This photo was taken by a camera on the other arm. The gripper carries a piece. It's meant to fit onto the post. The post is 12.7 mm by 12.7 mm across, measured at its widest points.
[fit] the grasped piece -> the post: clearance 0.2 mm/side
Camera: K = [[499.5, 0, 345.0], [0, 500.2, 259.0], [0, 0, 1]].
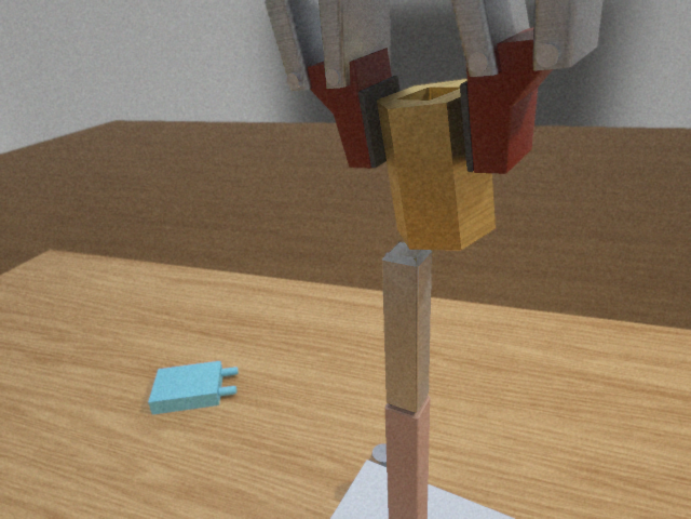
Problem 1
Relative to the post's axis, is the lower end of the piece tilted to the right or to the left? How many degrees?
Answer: Right, 8°
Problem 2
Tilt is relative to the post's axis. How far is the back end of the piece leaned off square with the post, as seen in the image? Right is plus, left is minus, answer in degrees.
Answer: -8°
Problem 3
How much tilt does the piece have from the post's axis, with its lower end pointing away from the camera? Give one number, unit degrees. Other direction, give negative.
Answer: 2
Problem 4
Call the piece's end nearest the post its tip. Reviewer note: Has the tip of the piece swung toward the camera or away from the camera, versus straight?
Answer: The tip has swung 2° away from the camera.
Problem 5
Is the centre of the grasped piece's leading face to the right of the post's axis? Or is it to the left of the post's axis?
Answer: Right
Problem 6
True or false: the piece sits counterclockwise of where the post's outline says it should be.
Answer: False.
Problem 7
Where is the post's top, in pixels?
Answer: (407, 249)
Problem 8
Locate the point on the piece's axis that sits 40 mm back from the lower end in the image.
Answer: (429, 99)
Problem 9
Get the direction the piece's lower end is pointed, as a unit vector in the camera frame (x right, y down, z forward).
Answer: [0.20, 0.87, 0.46]
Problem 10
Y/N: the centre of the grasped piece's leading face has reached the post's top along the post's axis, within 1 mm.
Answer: No
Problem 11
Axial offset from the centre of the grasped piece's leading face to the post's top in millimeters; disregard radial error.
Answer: 6.9 mm
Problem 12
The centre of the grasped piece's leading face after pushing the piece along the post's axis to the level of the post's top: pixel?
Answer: (443, 249)
